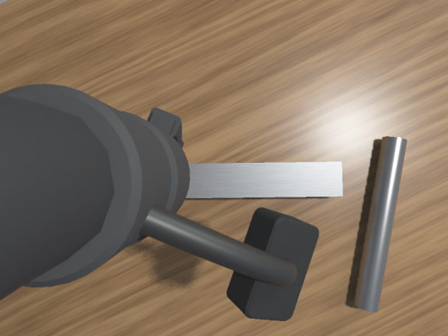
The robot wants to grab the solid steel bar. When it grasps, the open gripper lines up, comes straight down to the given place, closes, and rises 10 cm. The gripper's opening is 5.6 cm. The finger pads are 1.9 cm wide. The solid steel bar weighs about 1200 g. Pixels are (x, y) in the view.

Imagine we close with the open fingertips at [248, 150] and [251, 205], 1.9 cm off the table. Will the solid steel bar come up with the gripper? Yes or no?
Yes
